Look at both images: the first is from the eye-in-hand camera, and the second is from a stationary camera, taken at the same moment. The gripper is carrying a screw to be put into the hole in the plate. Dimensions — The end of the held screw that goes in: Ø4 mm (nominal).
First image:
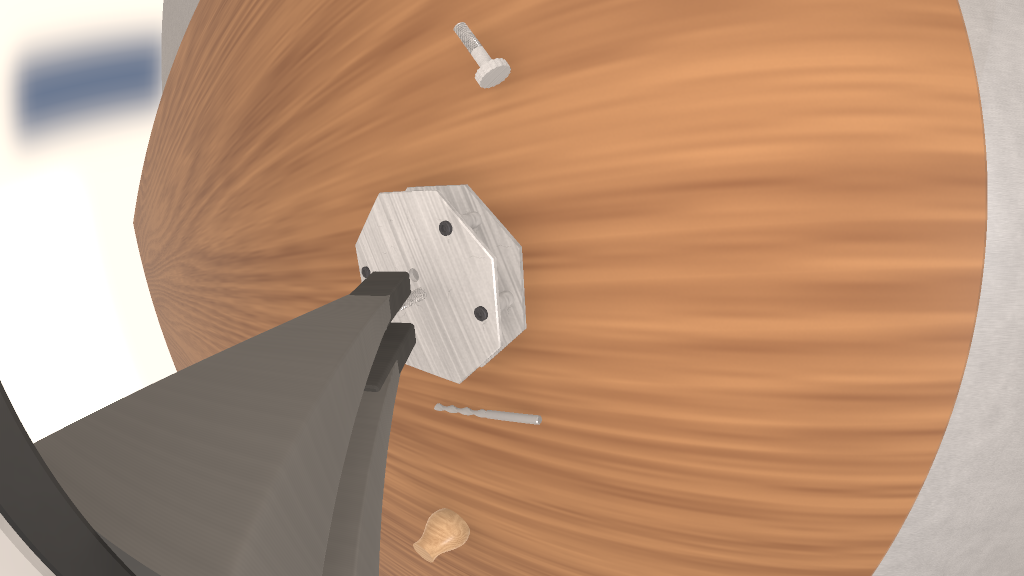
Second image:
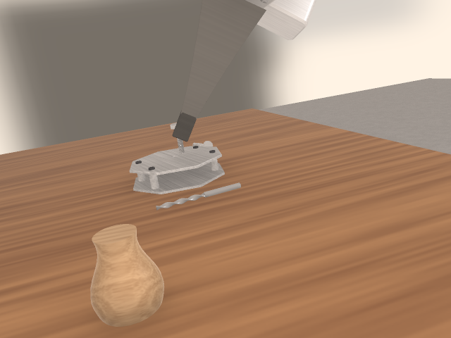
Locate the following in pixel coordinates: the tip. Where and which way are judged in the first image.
[422, 293]
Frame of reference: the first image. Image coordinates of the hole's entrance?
[413, 275]
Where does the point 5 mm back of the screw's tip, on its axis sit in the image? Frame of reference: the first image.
[410, 298]
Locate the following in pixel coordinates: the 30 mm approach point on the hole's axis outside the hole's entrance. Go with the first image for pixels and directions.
[334, 307]
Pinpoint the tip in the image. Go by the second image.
[182, 153]
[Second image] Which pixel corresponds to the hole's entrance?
[174, 156]
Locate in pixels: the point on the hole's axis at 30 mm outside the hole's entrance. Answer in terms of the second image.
[167, 114]
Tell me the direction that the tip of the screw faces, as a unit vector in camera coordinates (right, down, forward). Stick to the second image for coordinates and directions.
[0.13, 0.95, 0.29]
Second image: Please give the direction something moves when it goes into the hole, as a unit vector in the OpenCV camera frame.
[0.14, 0.95, 0.27]
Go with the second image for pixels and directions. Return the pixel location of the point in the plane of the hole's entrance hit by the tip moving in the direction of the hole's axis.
[182, 156]
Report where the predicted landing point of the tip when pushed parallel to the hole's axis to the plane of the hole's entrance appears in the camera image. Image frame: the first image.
[427, 290]
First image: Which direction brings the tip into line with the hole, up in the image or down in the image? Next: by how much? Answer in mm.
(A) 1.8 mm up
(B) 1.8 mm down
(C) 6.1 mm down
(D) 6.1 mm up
D
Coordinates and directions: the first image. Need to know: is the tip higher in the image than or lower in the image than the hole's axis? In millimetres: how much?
6.1 mm lower
